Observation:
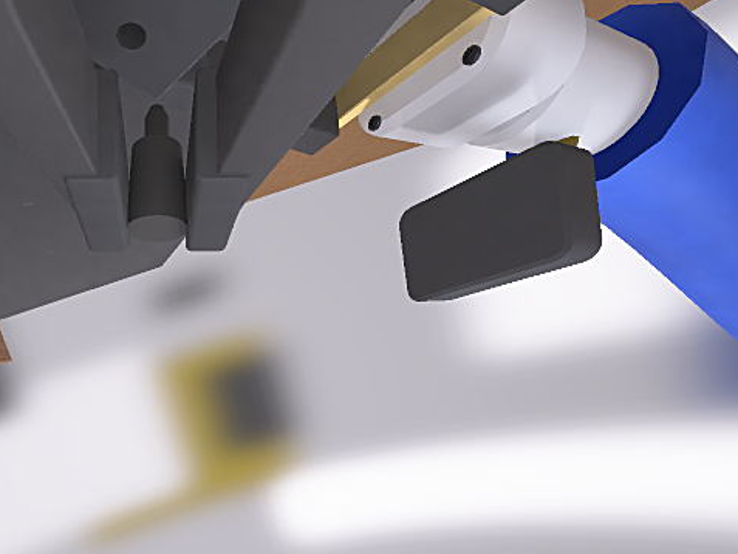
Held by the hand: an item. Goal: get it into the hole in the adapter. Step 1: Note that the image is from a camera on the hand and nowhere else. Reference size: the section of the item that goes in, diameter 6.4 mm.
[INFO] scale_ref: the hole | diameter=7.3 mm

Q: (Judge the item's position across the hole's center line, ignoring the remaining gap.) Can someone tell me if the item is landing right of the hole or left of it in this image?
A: It's landing right of it.

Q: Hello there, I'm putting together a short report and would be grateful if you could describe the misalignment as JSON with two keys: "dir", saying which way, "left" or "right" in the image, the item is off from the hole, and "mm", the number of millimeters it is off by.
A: {"dir": "right", "mm": 6.3}

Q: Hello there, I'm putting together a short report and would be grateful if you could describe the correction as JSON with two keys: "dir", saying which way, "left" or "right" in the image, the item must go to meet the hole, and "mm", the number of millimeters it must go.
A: {"dir": "left", "mm": 6.3}

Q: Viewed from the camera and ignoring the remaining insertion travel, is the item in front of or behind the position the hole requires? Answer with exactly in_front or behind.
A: behind

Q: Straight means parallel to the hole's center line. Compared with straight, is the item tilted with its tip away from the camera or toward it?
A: It's tilted with its tip toward the camera.
